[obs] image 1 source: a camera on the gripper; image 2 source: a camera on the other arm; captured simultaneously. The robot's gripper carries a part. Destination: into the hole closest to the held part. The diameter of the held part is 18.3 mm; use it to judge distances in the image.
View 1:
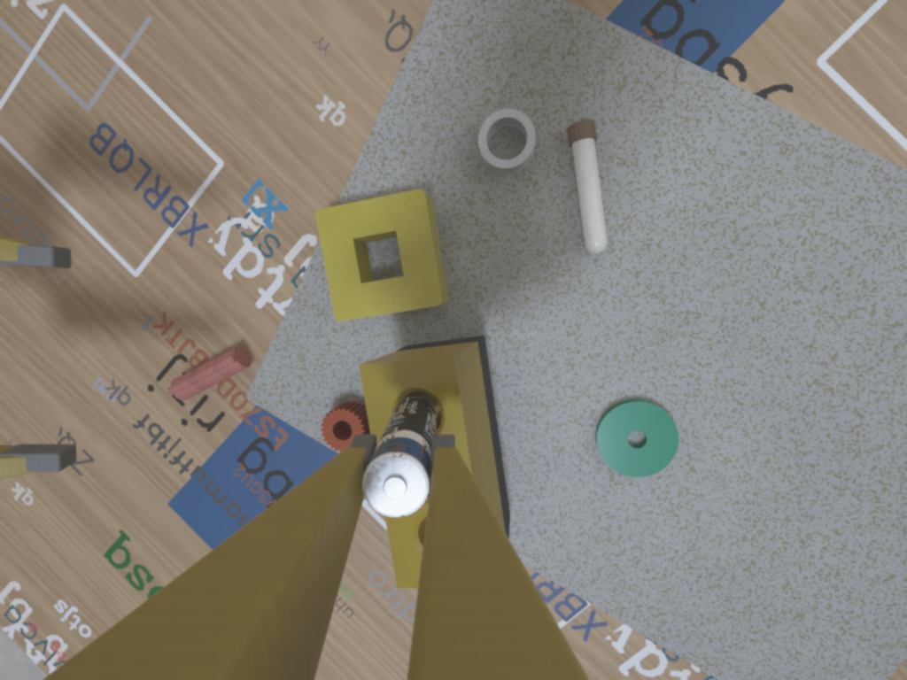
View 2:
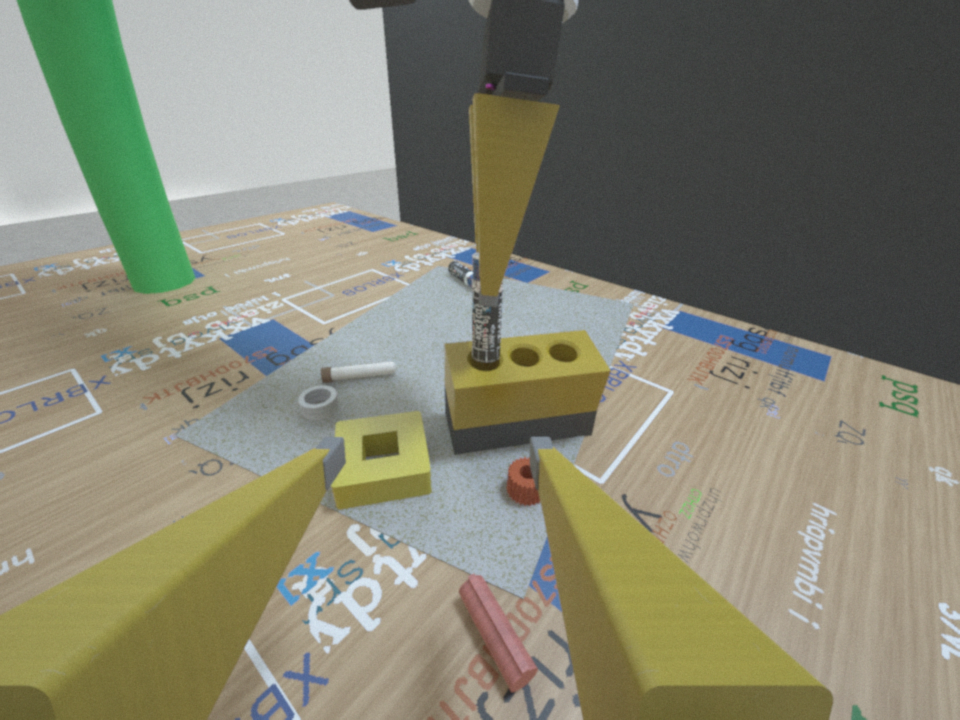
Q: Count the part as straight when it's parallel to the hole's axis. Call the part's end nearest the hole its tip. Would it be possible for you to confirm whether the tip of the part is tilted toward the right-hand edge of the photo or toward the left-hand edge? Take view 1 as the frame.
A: It is tilted toward the left-hand edge.
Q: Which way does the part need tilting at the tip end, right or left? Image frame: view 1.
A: Right
